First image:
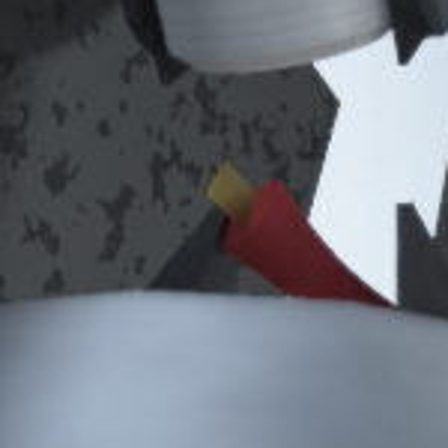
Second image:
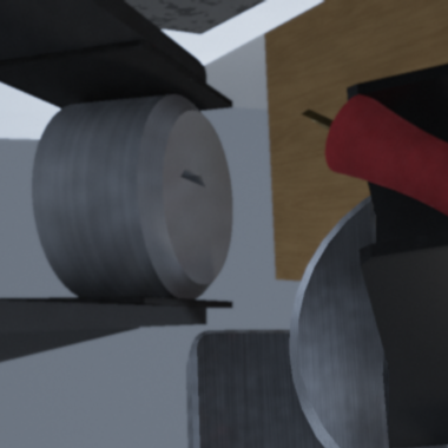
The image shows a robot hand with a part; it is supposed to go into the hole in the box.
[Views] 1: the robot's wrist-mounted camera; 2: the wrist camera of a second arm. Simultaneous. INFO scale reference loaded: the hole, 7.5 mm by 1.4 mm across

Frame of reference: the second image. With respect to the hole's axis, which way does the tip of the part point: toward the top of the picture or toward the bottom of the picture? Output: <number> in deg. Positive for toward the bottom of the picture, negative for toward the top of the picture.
-24

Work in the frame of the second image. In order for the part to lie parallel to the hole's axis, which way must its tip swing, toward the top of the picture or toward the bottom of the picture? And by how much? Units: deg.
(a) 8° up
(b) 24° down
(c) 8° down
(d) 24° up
b

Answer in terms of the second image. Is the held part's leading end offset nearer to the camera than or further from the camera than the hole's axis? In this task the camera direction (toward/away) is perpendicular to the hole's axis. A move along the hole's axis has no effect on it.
Further

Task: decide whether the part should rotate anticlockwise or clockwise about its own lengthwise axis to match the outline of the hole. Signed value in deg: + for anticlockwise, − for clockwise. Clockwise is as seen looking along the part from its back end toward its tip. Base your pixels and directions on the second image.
-1

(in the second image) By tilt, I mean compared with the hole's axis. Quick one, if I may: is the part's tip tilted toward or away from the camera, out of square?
Away
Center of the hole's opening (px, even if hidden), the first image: [279, 37]
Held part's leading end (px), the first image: [212, 178]
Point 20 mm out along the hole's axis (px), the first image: [311, 198]
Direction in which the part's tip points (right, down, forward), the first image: [-0.65, -0.65, -0.40]
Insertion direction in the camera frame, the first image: [-0.16, -0.87, -0.46]
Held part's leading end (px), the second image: [313, 117]
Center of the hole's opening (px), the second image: [193, 176]
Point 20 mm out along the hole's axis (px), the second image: [348, 167]
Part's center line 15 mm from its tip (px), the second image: [409, 161]
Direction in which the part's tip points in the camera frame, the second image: [-0.76, -0.48, 0.44]
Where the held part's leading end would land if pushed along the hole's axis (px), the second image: [215, 125]
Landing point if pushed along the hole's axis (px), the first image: [186, 63]

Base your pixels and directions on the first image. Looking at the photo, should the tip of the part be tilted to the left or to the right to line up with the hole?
To the right.

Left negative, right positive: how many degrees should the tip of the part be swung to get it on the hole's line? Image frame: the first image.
31°

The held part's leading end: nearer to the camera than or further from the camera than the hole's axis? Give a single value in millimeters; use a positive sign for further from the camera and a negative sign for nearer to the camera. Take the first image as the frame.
-2.7

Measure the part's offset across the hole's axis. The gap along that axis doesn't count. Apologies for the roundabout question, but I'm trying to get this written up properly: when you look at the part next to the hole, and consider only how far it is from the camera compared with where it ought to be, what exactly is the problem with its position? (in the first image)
It's too close to the camera
